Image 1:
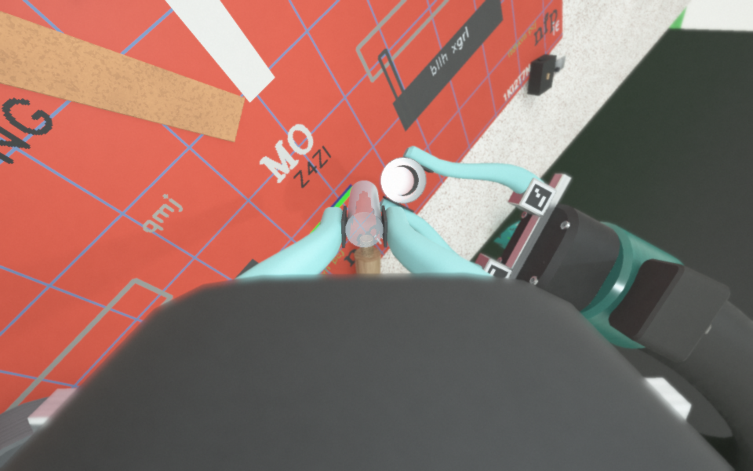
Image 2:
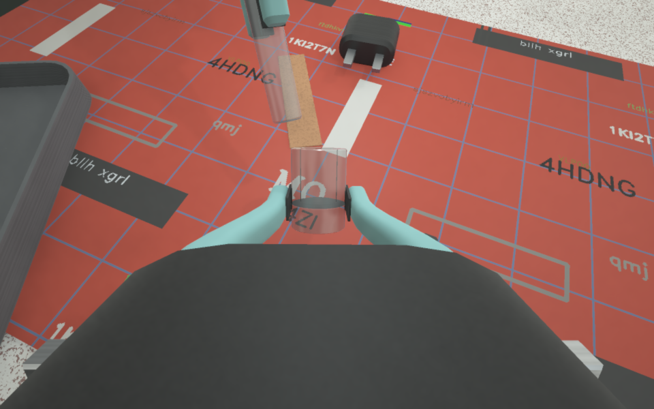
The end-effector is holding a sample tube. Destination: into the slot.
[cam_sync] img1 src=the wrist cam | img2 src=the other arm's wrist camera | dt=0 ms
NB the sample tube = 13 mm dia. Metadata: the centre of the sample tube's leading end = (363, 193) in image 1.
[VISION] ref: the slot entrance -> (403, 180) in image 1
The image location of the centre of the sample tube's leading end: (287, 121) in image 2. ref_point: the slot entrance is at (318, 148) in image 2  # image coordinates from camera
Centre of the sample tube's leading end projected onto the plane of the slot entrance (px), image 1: (364, 193)
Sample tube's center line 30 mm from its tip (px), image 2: (271, 46)

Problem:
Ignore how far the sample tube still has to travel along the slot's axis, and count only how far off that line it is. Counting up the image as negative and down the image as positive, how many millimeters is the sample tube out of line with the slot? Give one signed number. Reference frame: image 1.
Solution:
+6.1 mm
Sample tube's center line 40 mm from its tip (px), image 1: (364, 222)
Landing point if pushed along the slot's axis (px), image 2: (288, 146)
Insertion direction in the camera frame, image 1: [0.00, -0.15, 0.99]
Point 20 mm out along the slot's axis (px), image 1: (407, 180)
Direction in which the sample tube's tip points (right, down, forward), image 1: [-0.02, -0.38, 0.93]

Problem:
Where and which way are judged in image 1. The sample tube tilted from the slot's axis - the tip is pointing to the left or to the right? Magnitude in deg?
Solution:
Left, 1.4 deg
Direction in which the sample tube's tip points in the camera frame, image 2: [0.19, 0.92, 0.34]

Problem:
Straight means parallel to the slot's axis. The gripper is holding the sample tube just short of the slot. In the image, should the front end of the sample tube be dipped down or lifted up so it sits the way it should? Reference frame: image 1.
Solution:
down

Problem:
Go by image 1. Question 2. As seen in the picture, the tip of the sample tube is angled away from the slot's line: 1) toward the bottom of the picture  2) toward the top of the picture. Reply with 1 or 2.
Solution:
2
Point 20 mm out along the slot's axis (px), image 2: (319, 96)
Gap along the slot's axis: 11.2 mm

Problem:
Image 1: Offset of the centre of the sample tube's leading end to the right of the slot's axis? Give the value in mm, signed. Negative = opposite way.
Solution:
-19.3
